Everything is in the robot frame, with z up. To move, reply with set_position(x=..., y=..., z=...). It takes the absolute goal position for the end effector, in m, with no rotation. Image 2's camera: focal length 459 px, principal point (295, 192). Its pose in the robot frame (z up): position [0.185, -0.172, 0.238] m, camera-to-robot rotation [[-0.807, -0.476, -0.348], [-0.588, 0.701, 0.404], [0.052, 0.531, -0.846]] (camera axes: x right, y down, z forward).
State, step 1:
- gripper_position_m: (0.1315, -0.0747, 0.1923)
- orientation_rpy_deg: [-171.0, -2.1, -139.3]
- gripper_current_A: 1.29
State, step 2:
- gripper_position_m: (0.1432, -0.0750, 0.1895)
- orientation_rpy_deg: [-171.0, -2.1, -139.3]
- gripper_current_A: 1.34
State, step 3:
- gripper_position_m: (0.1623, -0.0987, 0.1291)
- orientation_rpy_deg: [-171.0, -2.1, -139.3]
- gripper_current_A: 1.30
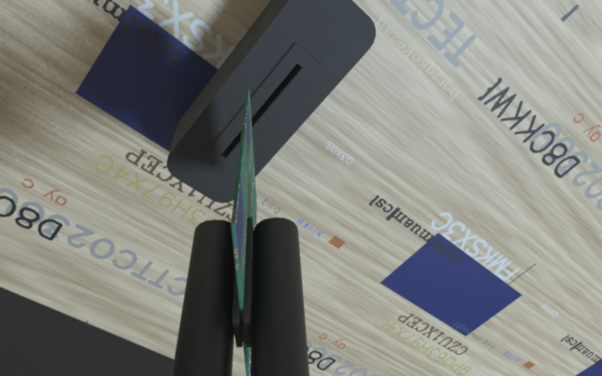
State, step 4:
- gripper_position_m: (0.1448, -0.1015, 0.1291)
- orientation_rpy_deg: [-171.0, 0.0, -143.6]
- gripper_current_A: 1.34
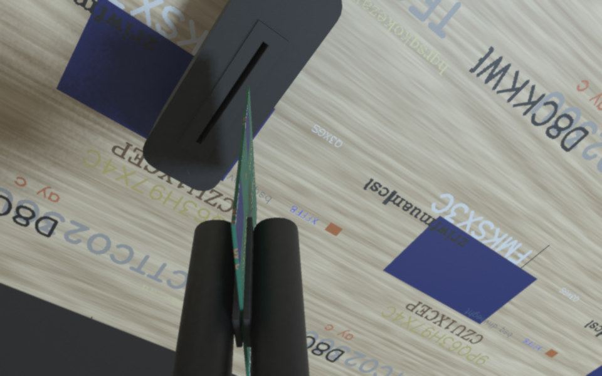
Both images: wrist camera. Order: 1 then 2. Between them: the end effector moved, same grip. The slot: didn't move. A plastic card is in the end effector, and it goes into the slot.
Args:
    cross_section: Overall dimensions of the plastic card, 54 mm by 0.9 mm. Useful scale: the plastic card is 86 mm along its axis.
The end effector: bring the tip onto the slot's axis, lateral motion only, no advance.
set_position(x=0.1596, y=-0.1046, z=0.1291)
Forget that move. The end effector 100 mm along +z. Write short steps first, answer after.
Now at (0.1448, -0.1015, 0.1291)
Move by (0.0000, 0.0000, 0.1000)
x: 0.1448 + 0.0000 = 0.1448
y: -0.1015 + 0.0000 = -0.1015
z: 0.1291 + 0.1000 = 0.2291
So: set_position(x=0.1448, y=-0.1015, z=0.2291)
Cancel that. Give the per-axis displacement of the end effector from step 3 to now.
(-0.0175, -0.0028, 0.0000)
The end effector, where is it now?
(0.1448, -0.1015, 0.1291)
